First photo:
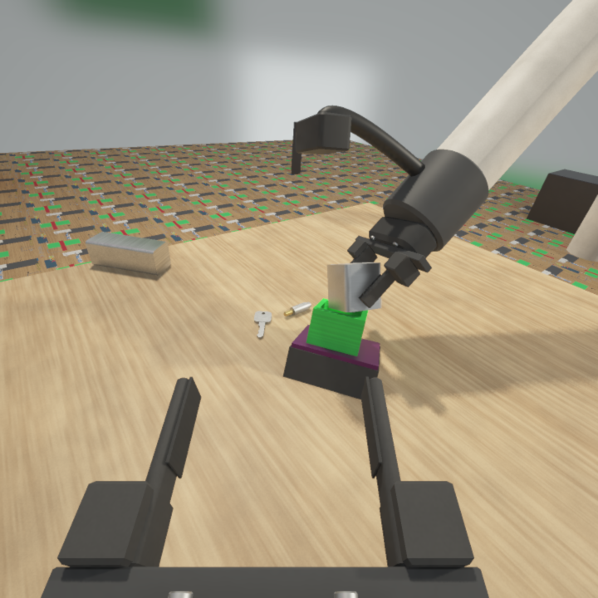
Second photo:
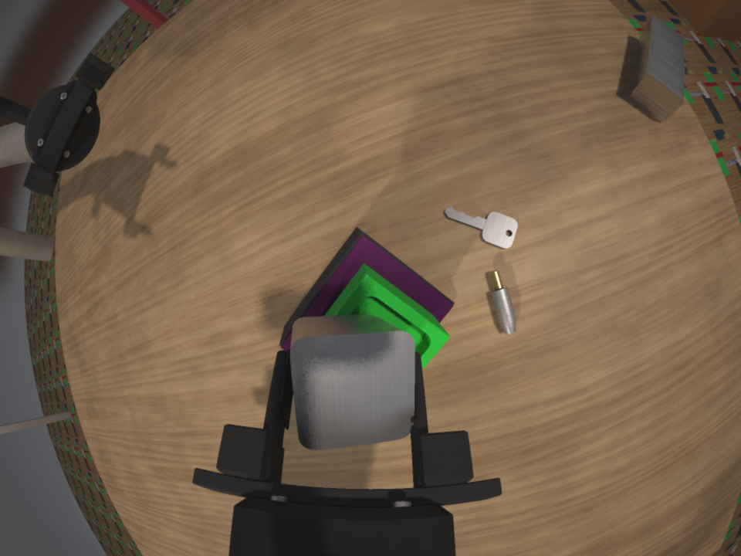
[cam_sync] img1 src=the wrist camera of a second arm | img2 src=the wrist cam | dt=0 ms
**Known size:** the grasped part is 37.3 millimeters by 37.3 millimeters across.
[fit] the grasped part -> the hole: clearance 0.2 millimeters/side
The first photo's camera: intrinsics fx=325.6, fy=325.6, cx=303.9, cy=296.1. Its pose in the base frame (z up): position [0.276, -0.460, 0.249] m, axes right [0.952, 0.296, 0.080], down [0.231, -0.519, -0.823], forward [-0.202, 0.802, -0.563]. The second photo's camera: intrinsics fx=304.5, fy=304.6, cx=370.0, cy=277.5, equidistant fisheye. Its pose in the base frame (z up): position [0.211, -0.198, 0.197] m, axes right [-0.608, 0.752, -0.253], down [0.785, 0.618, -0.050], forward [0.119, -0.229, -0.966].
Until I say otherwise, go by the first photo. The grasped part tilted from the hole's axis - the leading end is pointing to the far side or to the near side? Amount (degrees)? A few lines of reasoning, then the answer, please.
If it were straight, the grasped part would be seen about 77° from end-on
It's seen about 81° from end-on
Its back end leans 81 - 77 = 4° to the far side, so its leading end points to the near side
=> near side, 4°
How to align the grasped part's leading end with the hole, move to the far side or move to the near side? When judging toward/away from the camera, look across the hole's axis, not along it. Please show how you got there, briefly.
The first photo: leading end at (354, 307), hole at (342, 308)
The second photo: leading end at (338, 358), hole at (376, 349)
Let g be the gap along the axis, d the offset away from the first photo's camera, and s the offset to the right in the first photo
s ≈ 10.5 mm
In the first photo it looks 3.0 mm out along the axis: 0.97 g + 0.24 d = 3.0
In the second photo it looks -16.6 mm across the axis (right is positive): 0.74 d - 0.67 s = -16.6
Solving: g = 6.3 mm, d = -12.9 mm
=> far side
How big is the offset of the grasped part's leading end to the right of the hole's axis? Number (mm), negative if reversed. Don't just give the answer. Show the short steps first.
Leading end at (354, 307), hole at (342, 308)
Gap along the axis ≈ 6.3 mm
Pushed straight in, it lands at (352, 314)
Its miss has a component of 11.3 px right
Scale that way ≈ 1.08 px/mm
Offset = 11.3 / 1.08 = 10.5 mm
=> 10.5
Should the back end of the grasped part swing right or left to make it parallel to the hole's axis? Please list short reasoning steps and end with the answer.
Leading end at (354, 307)
30 mm back along its center line: (353, 274)
If it were straight, that would be at (361, 275)
The difference has a component of 8.3 px left
At about 1.13 px/mm, that's 8.3 / 1.13 = 7.3 mm
Its back end leans asin(7.3 / 30) = 14° that way, so its leading end points right
=> right
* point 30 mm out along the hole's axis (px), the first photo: (349, 277)
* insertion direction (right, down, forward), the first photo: [-0.18, 0.96, 0.22]
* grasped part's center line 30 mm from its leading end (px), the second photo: (350, 383)
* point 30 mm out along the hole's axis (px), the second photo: (382, 383)
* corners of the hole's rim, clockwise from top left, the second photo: (368, 291), (435, 339), (383, 398), (317, 357)
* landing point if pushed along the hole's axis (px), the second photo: (339, 352)
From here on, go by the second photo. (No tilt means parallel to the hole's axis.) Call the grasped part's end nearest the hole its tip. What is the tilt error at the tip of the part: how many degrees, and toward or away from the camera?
10° away from the camera
